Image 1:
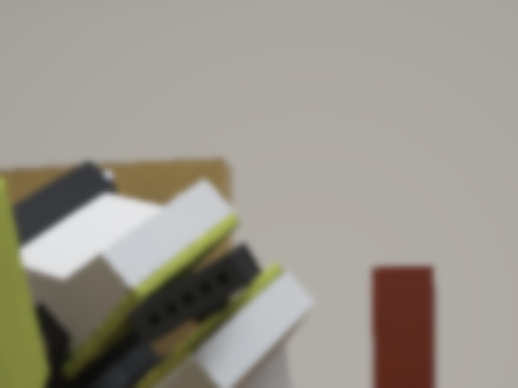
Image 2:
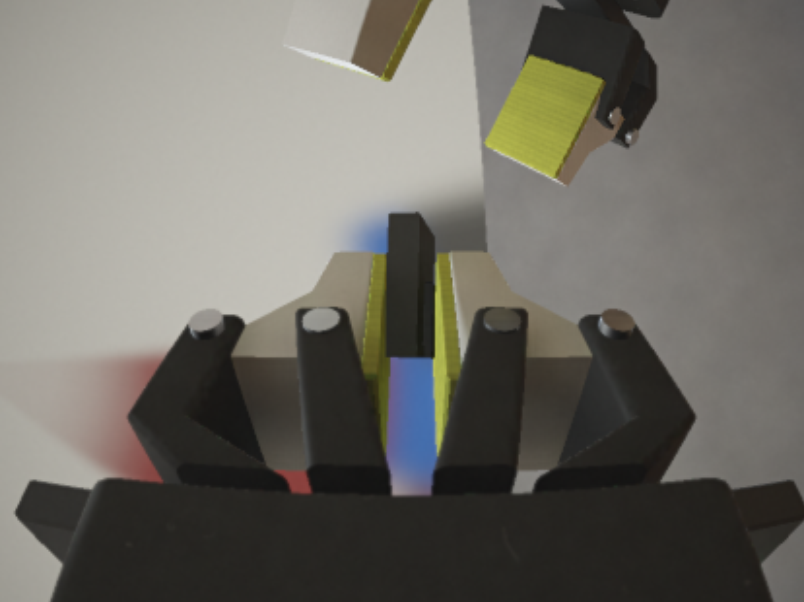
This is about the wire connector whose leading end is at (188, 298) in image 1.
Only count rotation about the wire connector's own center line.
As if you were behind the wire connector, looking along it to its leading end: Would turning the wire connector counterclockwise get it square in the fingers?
no

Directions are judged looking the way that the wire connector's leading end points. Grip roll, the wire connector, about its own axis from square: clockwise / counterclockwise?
counterclockwise
